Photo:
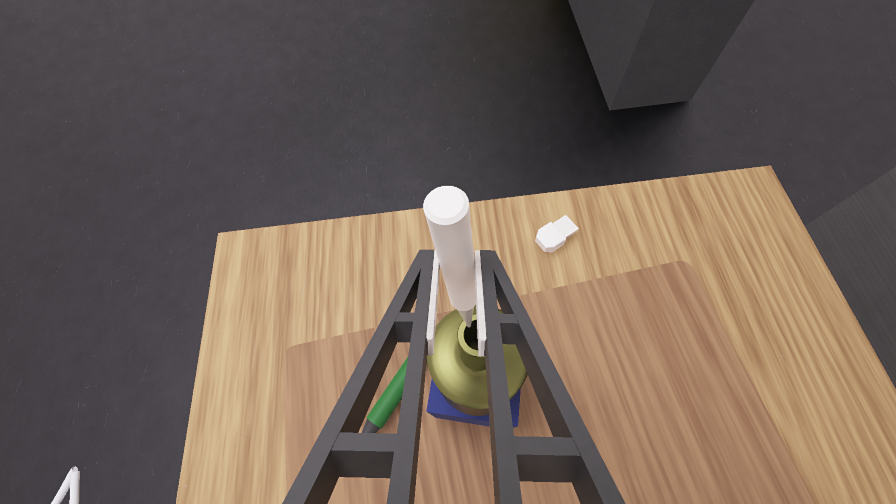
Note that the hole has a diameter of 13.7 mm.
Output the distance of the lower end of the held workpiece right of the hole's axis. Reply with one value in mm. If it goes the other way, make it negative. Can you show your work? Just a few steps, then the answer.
Lower end at (469, 325), hole at (479, 334)
Gap along the axis ≈ 5.5 mm
Pushed straight in, it lands at (469, 328)
Its miss has a component of 10.0 px left
Scale that way ≈ 2.3 px/mm
Offset = 10.0 / 2.3 = 4.3 mm
Answer: -4.3
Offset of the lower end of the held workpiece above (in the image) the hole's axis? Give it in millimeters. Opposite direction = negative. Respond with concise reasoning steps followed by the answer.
Lower end at (469, 325), hole at (479, 334)
Gap along the axis ≈ 5.5 mm
Pushed straight in, it lands at (469, 328)
Its miss has a component of 6.1 px up in the image
Scale that way ≈ 2.27 px/mm
Offset = 6.1 / 2.27 = 2.7 mm
Answer: +2.7
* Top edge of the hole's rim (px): (478, 319)
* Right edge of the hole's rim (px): (495, 334)
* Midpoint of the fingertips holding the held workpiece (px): (457, 257)
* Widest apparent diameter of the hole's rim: 32 px
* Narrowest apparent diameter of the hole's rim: 31 px
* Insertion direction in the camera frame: [0.06, 0.43, 0.90]
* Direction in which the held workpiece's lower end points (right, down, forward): [0.10, 0.43, 0.90]
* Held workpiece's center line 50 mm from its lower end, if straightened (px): (467, 283)
